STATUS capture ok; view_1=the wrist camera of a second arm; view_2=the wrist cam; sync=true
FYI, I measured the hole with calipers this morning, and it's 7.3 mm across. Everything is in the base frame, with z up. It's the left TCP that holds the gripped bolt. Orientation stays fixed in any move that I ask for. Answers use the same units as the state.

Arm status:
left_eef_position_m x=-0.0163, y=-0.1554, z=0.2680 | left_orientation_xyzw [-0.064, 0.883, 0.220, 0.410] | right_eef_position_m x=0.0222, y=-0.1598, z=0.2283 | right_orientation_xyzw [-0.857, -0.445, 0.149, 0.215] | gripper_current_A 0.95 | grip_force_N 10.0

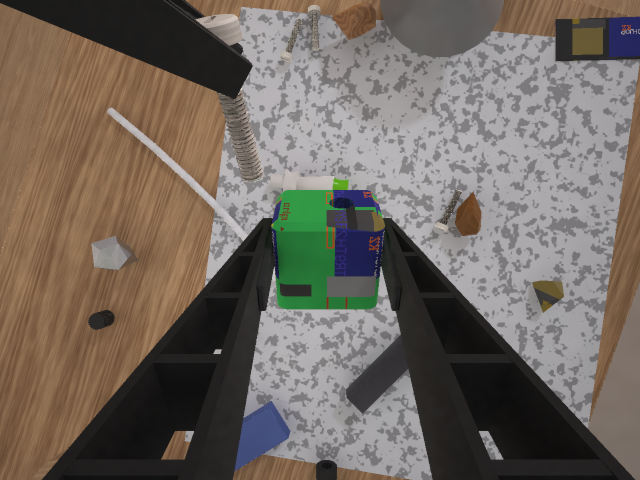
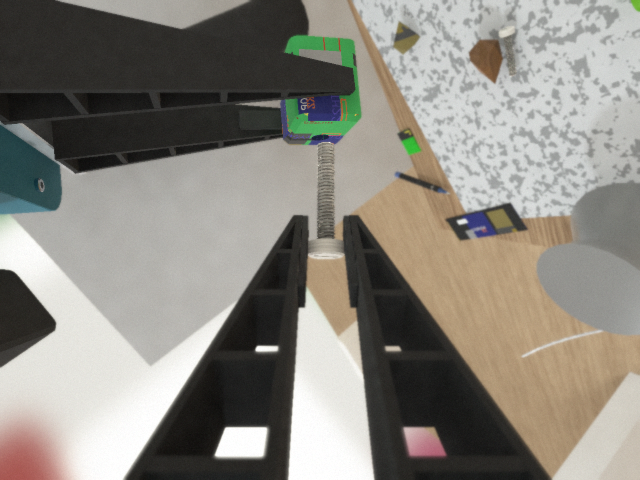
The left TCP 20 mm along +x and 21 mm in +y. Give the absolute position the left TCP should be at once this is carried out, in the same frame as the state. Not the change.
x=0.0037, y=-0.1344, z=0.2680
